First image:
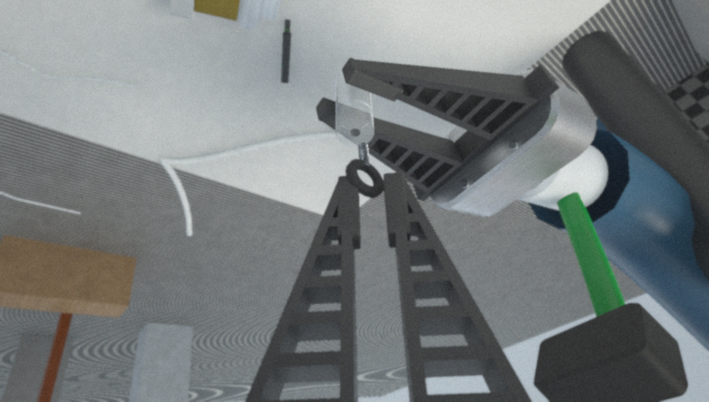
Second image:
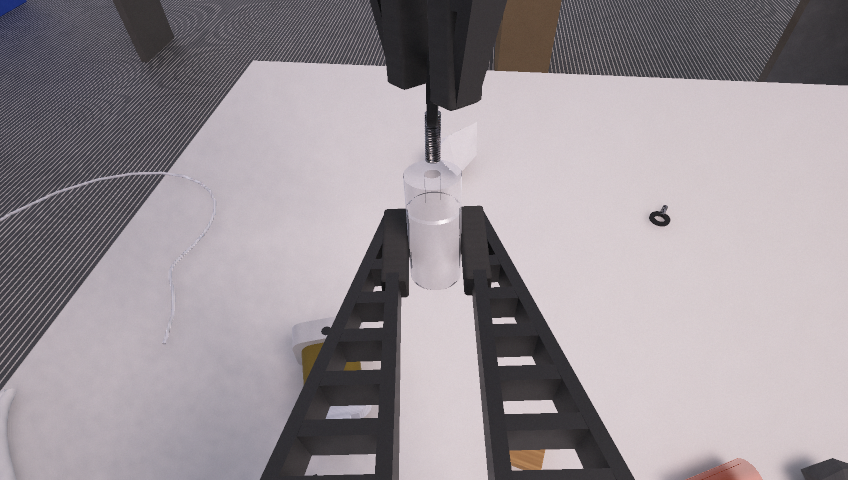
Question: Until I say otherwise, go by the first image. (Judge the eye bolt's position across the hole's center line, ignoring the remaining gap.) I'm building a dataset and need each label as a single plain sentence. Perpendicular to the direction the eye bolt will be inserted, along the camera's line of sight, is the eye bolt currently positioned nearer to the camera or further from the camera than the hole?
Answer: It is positioned further from the camera.

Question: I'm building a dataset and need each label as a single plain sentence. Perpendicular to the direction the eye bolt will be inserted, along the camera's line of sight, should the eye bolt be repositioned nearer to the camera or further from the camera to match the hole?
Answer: It should be repositioned nearer to the camera.

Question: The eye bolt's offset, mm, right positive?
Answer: 2.9 mm

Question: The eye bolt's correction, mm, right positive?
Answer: -2.9 mm

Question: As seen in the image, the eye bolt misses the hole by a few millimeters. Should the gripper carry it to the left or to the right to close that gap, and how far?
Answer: To the left, 2.9 mm

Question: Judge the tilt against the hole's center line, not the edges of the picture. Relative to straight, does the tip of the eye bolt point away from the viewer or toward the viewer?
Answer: away
